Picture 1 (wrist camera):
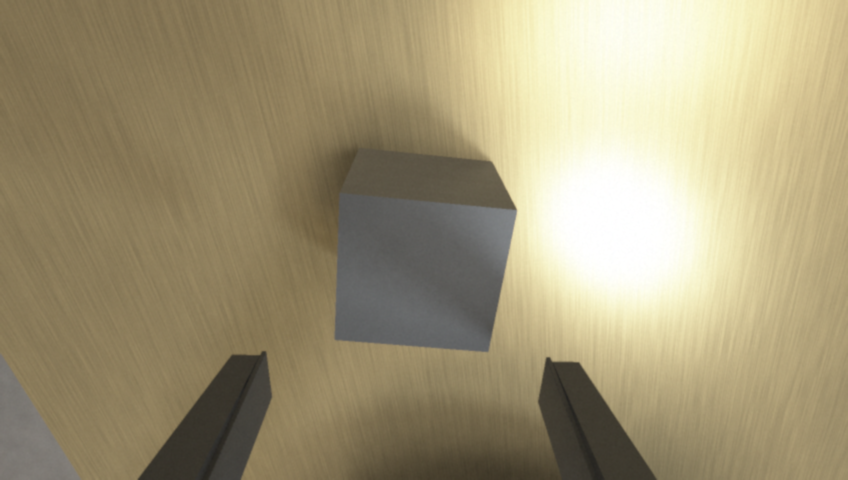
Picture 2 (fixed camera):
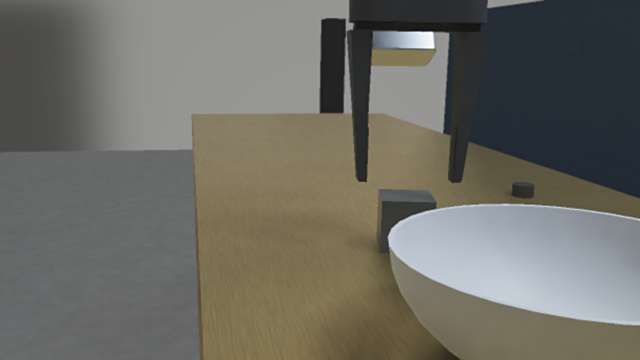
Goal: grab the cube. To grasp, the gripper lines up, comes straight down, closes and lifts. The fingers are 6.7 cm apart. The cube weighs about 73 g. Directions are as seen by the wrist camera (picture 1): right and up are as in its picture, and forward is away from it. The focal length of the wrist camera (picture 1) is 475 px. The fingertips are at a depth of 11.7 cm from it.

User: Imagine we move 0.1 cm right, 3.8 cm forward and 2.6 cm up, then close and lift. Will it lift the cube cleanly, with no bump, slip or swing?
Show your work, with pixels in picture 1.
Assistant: Open fingertips: [311, 261] and [517, 267]
Their height above the table: 1.4 cm
Way in: clear.
The fingers overlap it by 2.9 cm from their tips.
Width at the pads: 4.3 cm
Once gripped, the pads press on it head-on.
Weight: about 73 g
Center of mass: [419, 243], 1.1 cm horizontally from the middle of where it's gripped
The pads can hold that.
Answer: Yes.

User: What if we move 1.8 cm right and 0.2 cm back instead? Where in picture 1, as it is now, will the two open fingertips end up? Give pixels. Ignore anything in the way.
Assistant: [342, 376] and [617, 382]

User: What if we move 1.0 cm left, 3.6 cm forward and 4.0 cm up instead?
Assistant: [275, 216] and [483, 222]

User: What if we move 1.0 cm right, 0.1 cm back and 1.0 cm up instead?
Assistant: [309, 334] and [581, 340]

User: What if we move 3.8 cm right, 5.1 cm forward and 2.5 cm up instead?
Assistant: [424, 261] and [611, 266]

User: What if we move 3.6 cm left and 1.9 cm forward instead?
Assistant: [163, 355] and [398, 360]

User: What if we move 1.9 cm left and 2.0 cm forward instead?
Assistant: [224, 354] and [457, 359]

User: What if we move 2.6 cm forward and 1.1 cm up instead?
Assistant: [297, 313] and [520, 319]

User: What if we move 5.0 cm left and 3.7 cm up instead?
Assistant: [64, 223] and [340, 231]
